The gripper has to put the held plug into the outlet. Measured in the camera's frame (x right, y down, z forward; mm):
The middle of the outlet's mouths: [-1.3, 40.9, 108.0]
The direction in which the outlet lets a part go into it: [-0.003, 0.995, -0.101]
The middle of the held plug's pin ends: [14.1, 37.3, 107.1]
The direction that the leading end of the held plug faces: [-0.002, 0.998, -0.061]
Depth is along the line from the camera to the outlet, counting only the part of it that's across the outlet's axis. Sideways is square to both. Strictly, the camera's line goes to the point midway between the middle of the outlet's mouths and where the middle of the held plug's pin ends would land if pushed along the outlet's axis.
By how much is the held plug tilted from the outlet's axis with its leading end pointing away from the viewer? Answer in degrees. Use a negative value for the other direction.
2

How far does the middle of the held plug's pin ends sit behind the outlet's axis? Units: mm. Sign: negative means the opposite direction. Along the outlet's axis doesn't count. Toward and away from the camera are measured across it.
0

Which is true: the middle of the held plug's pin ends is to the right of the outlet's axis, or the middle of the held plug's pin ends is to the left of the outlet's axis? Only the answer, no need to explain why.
right

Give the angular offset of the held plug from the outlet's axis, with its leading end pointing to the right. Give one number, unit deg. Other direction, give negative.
0
